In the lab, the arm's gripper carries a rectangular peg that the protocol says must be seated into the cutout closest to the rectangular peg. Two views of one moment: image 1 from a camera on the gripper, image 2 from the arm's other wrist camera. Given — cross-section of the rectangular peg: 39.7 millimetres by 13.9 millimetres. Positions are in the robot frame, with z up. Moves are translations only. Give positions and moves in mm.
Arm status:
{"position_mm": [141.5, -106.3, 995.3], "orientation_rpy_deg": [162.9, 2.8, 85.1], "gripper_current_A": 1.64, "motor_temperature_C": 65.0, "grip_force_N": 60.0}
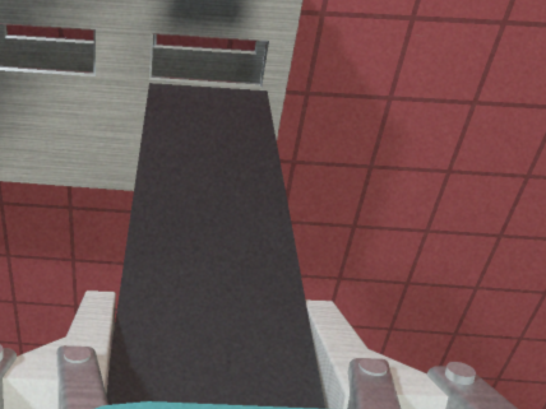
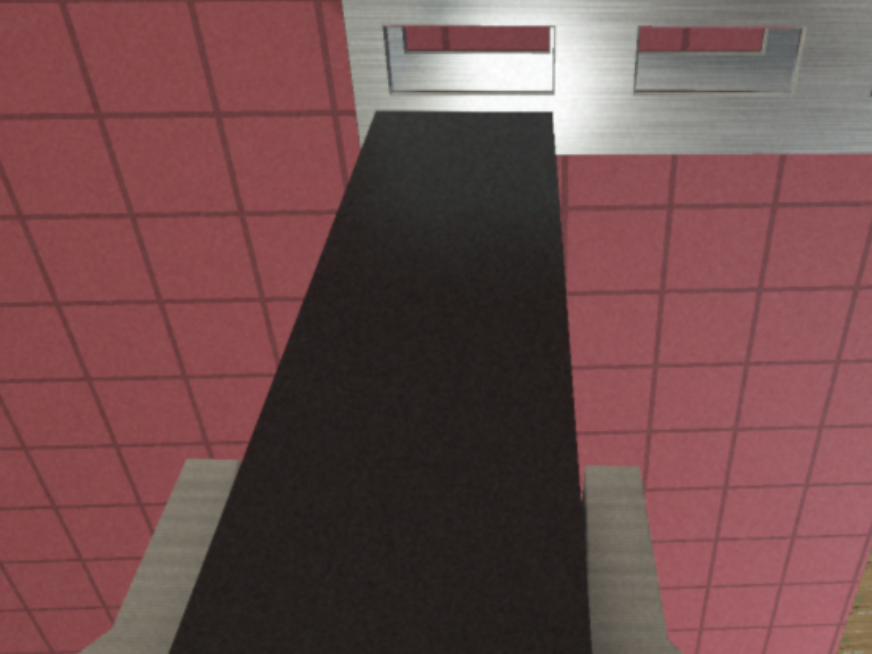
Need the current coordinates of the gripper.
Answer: [141.5, -106.3, 995.3]
